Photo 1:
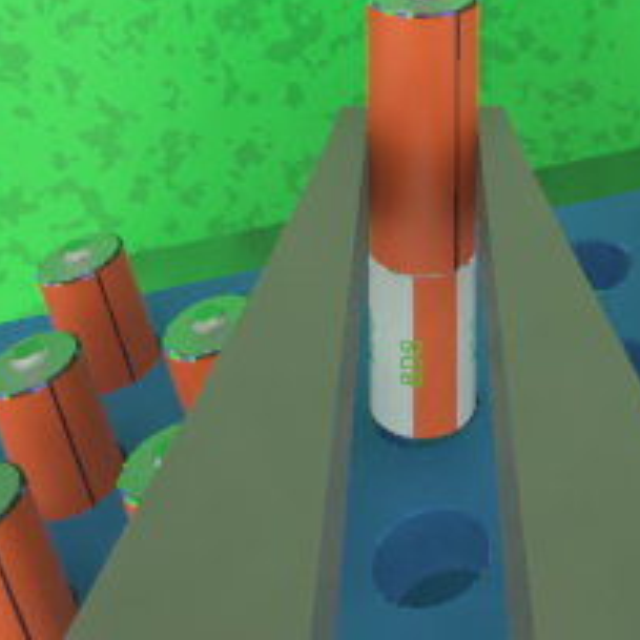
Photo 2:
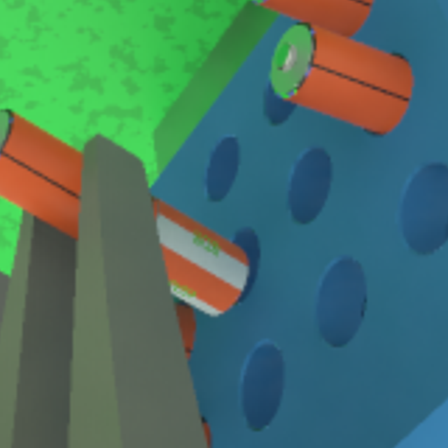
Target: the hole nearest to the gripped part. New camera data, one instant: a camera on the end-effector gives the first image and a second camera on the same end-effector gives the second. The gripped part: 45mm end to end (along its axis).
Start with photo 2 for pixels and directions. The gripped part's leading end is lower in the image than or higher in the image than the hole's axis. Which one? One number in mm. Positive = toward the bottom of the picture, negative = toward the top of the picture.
3

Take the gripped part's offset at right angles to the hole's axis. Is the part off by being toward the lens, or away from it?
Toward the lens, 3 mm.

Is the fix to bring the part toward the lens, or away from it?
Away from the lens, 3 mm.

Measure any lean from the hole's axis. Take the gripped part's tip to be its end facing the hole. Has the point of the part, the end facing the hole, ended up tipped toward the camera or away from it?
Away from it

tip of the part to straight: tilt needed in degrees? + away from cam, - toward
-8°

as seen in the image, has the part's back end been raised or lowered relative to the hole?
it's been raised.
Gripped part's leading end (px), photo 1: (422, 407)
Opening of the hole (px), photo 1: (427, 407)
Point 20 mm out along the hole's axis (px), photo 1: (383, 244)
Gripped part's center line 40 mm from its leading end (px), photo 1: (422, 35)
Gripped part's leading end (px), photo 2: (224, 280)
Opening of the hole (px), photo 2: (239, 265)
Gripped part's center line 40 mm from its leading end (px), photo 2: (10, 155)
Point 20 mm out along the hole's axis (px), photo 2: (122, 229)
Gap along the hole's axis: 3 mm
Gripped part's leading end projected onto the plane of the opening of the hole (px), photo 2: (243, 286)
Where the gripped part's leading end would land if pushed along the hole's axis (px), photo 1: (429, 432)
